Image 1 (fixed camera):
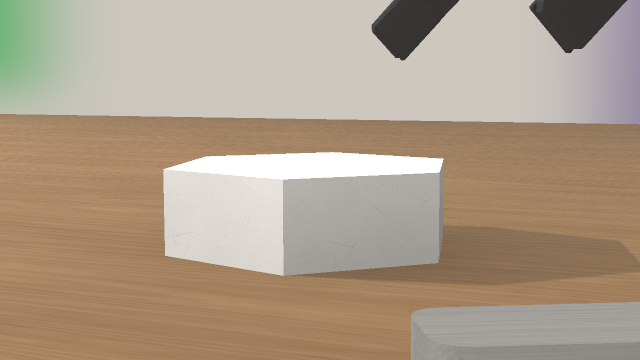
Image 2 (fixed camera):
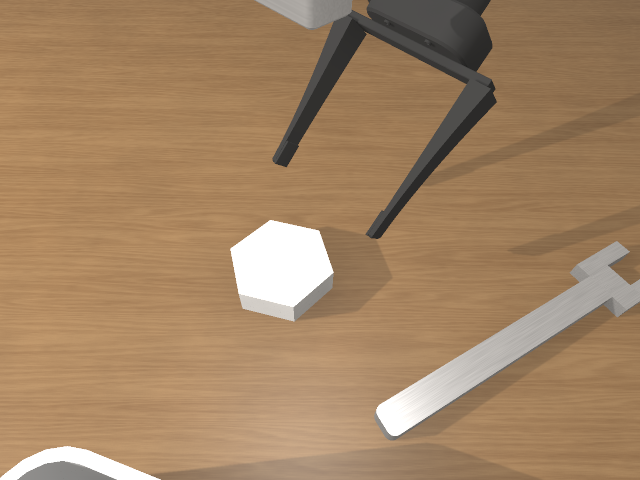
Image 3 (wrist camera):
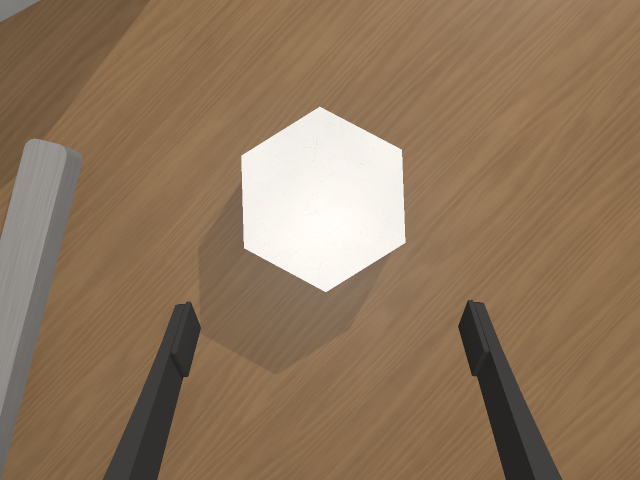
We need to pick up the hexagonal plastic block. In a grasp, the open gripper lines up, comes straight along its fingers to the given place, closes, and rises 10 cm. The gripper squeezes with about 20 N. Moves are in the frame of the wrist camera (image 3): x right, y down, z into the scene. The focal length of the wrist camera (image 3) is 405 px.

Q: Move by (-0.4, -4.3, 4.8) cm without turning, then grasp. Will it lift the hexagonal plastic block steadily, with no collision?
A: Yes.
